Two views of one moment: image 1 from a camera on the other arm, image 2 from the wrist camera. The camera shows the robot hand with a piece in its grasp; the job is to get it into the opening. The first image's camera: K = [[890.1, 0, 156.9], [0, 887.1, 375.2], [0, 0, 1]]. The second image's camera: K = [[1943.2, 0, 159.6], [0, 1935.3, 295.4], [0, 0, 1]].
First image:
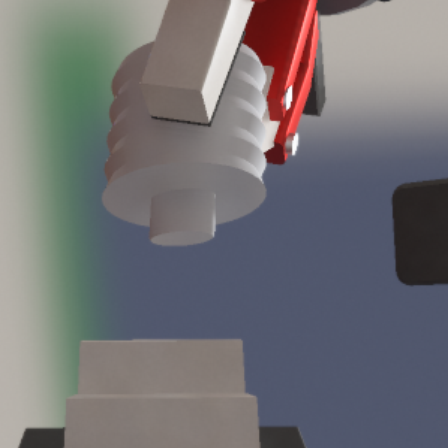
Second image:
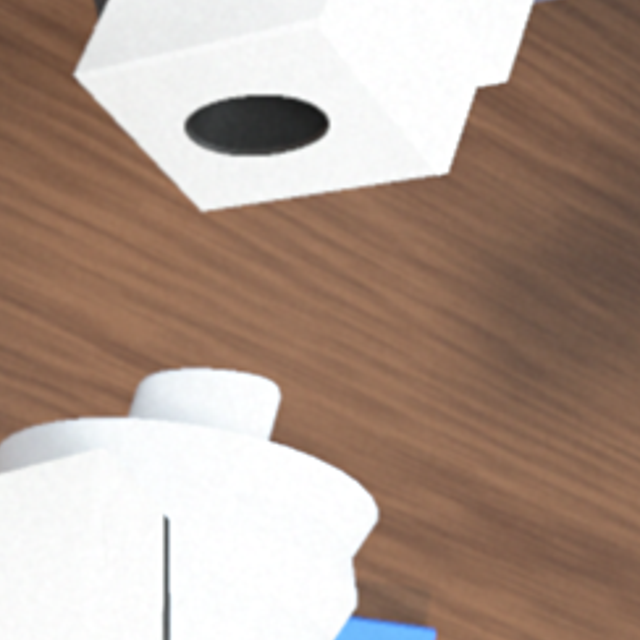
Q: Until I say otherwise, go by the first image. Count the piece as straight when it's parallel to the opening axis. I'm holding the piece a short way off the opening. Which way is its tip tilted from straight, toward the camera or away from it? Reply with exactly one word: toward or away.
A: away
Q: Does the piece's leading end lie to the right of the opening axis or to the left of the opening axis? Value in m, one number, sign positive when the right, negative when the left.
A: 0.0036
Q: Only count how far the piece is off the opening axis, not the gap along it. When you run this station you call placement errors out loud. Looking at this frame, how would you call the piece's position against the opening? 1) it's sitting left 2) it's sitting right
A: 2
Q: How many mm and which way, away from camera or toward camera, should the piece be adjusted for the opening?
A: 2.0 mm away from the camera.
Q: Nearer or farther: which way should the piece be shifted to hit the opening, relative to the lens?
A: Farther
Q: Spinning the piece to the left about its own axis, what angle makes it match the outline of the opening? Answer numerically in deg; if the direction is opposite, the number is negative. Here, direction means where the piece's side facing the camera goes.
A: -12.0
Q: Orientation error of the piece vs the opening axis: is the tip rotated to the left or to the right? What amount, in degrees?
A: left, 2.8°
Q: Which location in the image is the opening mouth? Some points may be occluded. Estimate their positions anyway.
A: (161, 365)
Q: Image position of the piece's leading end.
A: (181, 238)
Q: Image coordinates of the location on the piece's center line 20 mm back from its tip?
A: (185, 143)
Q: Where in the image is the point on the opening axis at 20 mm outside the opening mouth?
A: (160, 261)
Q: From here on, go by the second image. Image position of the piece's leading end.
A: (209, 386)
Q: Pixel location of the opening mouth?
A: (255, 126)
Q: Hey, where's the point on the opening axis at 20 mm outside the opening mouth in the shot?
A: (170, 336)
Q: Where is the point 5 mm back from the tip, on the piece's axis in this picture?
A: (191, 447)
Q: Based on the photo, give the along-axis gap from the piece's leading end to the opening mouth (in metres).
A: 0.0233 m
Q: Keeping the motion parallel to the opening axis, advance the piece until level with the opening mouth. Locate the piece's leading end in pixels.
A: (305, 135)
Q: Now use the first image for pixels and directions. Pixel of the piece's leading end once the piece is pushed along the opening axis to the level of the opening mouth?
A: (183, 359)
